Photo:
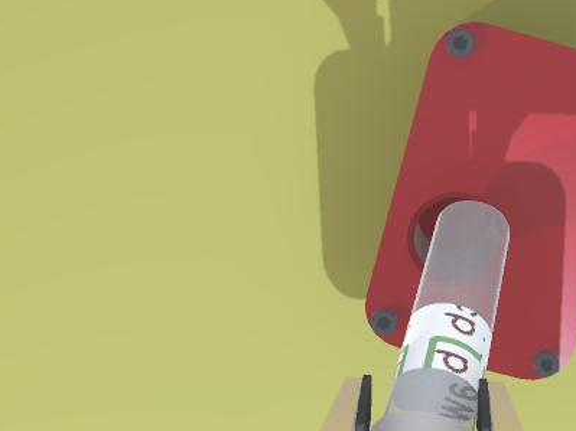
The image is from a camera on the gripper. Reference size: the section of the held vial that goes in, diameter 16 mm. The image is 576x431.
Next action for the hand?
Tilt the held vial's back end 10 degrees to the right and 27 degrees toward the top of the picture, pivoting on its leading end. Move the held vial 3.7 mm to the left and 4.2 mm toward the bottom of the picture. Then slide it straight in.
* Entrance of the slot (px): [456, 239]
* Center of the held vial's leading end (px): [473, 226]
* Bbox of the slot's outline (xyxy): [414, 198, 497, 279]
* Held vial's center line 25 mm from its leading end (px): [455, 307]
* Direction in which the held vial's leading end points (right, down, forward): [0.15, -0.67, 0.73]
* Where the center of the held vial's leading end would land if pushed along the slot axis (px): [472, 221]
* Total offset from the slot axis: 5.7 mm
